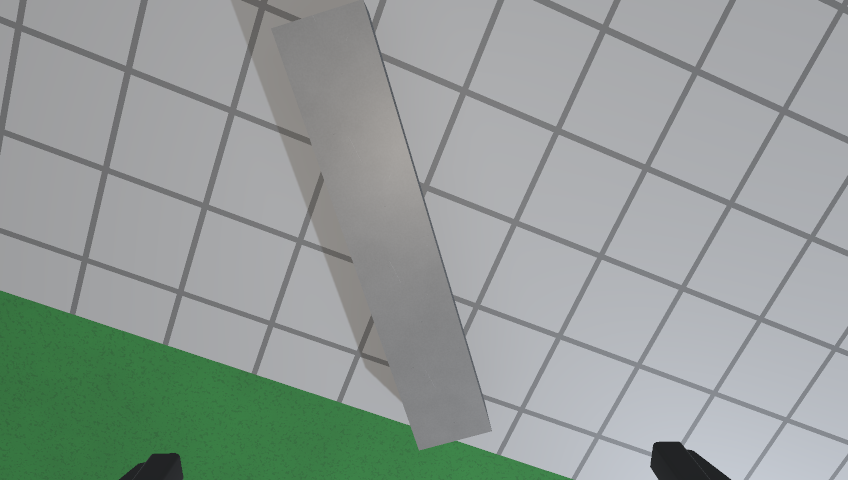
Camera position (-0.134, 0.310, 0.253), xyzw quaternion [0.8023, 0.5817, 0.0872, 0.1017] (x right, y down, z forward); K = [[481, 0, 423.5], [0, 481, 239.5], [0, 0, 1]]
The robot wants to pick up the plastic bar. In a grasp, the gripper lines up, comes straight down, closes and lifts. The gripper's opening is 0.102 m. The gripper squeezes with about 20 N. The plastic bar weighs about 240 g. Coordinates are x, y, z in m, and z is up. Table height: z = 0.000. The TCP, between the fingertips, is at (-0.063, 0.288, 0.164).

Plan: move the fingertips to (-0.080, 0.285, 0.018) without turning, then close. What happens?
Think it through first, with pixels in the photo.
Open fingertips: (297, 230) and (500, 227)
Their height above the table: 0.018 m
Way in: clear.
The fingers overlap it by 0.011 m from their tips.
Width at the pads: 0.044 m
Once gripped, the pads press on it about 15° from head-on.
Weight: about 240 g
Center of mass: (395, 245), 0.010 m horizontally from the middle of where it's gripped
The pads can hold that.
Answer: It's held firmly, and lifts cleanly.

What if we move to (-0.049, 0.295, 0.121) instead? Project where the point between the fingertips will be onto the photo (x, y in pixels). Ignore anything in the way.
(453, 393)

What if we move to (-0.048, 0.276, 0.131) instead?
(394, 433)

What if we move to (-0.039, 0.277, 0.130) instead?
(408, 453)

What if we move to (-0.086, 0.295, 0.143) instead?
(417, 316)

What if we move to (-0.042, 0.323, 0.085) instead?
(521, 332)
